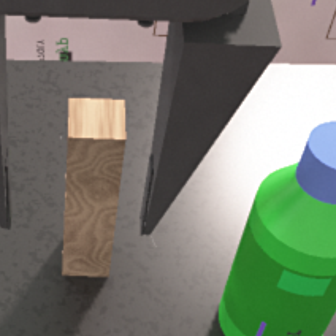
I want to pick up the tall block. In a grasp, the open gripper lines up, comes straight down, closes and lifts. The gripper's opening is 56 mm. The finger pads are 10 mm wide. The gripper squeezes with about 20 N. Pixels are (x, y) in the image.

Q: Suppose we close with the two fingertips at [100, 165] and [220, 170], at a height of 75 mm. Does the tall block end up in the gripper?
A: No.
